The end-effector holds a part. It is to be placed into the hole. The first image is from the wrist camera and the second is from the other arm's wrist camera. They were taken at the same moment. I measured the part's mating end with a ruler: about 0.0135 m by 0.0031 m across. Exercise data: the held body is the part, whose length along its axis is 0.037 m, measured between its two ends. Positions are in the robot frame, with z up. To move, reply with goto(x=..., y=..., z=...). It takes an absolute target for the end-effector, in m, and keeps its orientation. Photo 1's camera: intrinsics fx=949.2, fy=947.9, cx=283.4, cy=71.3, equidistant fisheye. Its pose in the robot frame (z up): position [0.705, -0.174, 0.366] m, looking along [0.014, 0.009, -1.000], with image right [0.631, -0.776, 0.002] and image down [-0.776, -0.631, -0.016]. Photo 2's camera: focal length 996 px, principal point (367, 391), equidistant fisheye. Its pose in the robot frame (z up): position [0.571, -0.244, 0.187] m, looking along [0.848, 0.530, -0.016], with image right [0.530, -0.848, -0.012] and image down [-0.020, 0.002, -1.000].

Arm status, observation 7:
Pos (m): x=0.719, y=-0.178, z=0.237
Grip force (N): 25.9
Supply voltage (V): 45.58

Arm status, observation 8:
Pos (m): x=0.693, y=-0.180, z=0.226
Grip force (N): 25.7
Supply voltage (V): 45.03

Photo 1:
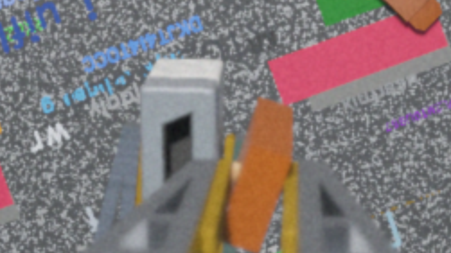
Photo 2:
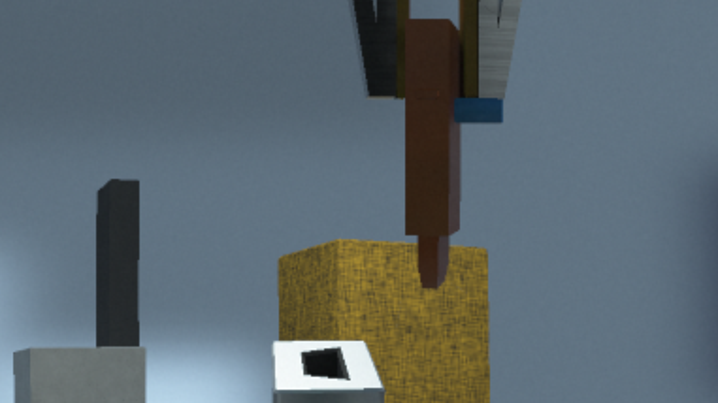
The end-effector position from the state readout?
x=0.693, y=-0.180, z=0.226
